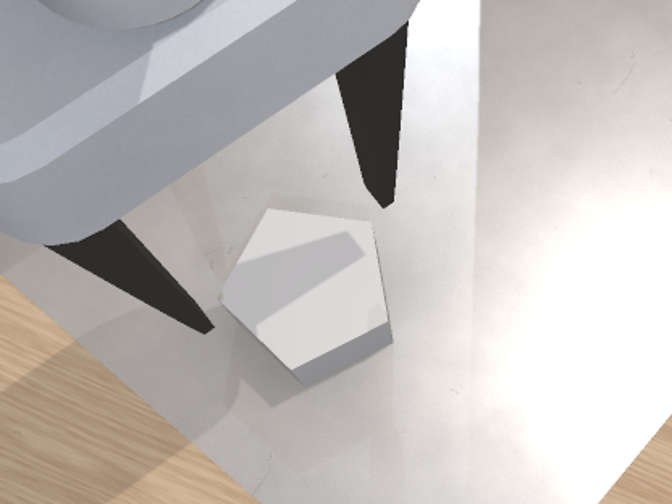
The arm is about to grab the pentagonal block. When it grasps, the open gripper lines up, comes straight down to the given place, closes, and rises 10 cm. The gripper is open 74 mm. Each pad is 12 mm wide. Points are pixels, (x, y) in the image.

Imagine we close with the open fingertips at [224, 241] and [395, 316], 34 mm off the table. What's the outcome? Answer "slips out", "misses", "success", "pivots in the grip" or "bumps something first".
misses
